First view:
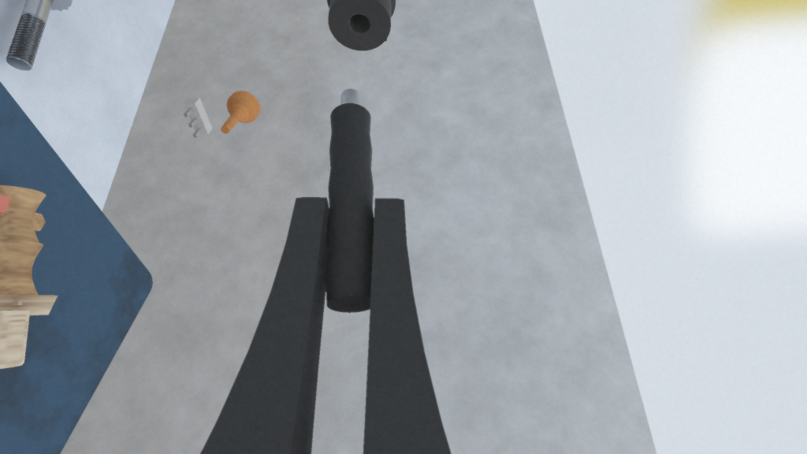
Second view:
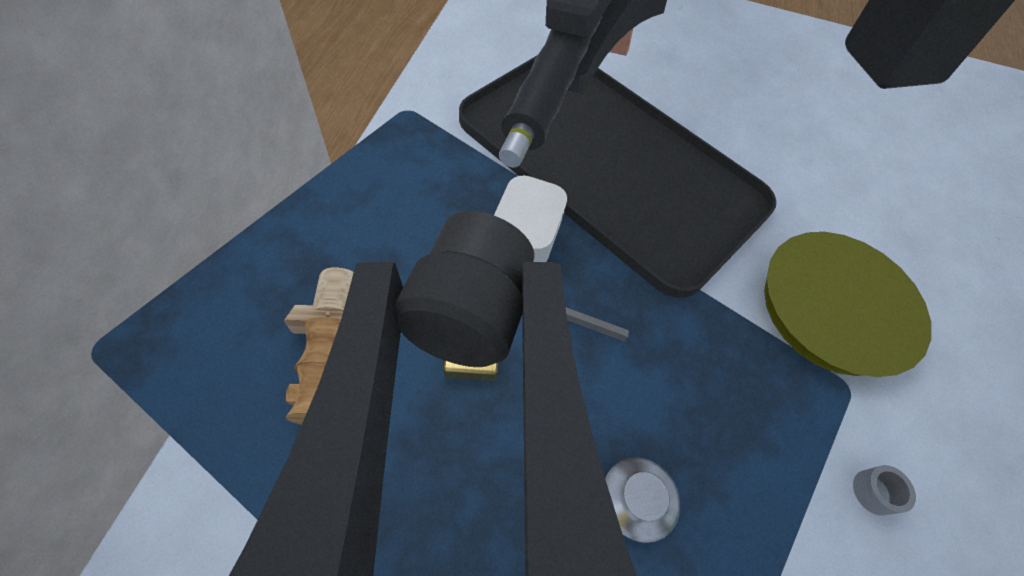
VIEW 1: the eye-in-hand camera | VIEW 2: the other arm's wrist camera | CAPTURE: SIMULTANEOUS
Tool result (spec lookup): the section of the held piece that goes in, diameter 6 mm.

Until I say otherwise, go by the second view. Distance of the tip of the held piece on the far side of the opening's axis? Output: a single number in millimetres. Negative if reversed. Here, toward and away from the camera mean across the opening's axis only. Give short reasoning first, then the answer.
The second view: leading end at (509, 158), opening at (488, 244)
The first view: leading end at (350, 96), opening at (359, 24)
Let g be the gap along the axis, d the offset away from the second view's camera, and s the offset to the right in the second view
s ≈ -3.4 mm
In the second view it looks 21.5 mm out along the axis: 0.82 g - 0.57 d - 0.01 s = 21.5
In the first view it looks -1.1 mm across the axis (right is positive): -0.91 d - 0.42 s = -1.1
Solving: g = 28.1 mm, d = 2.8 mm
So: 2.8
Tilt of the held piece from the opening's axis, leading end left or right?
Left
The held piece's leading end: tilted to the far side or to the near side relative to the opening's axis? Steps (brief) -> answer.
Leading end at (509, 158)
50 mm back along its center line: (570, 36)
If it were straight, that would be at (561, 45)
The difference has a component of 12.6 px to the near side
At about 3.17 px/mm, that's 12.6 / 3.17 = 4.0 mm
Its tail end leans asin(4.0 / 50) = 5° that way, so its leading end points to the far side
So: Far side
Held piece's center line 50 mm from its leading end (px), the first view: (351, 238)
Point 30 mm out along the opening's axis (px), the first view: (354, 90)
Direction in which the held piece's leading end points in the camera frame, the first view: [-0.07, -0.86, 0.51]
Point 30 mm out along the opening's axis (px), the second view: (528, 151)
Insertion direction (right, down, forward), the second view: [-0.30, 0.80, -0.52]
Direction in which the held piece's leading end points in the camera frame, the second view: [-0.35, 0.82, -0.45]
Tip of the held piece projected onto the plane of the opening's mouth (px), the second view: (470, 245)
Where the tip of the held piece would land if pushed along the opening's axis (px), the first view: (355, 35)
